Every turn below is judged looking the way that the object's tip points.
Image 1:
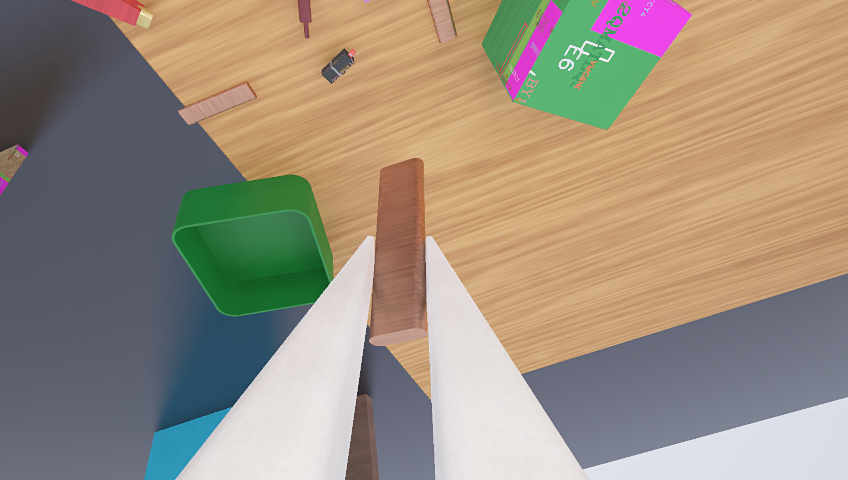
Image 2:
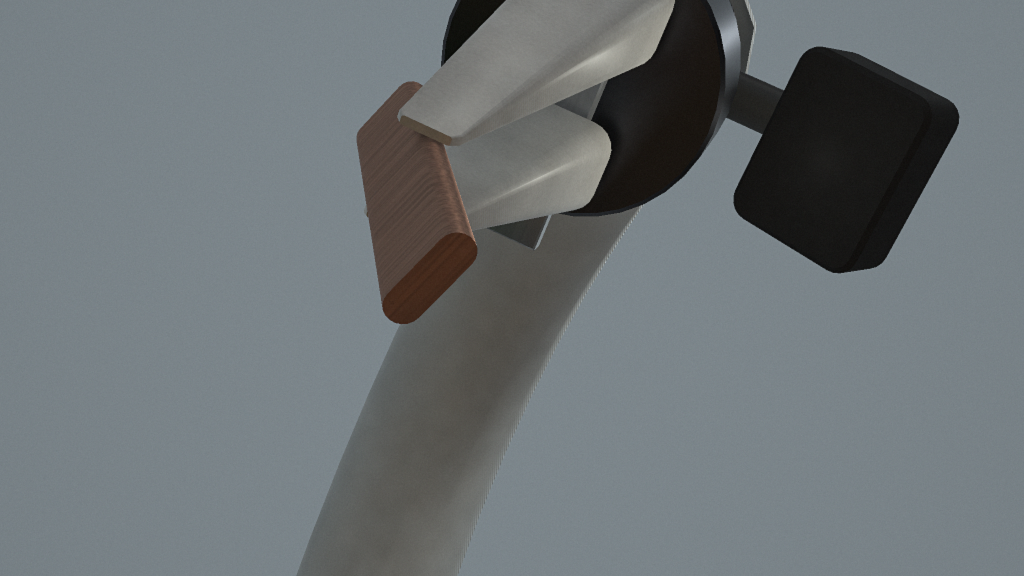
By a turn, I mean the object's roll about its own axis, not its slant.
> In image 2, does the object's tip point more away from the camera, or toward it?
Toward

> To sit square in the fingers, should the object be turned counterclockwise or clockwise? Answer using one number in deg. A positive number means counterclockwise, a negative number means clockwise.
-23
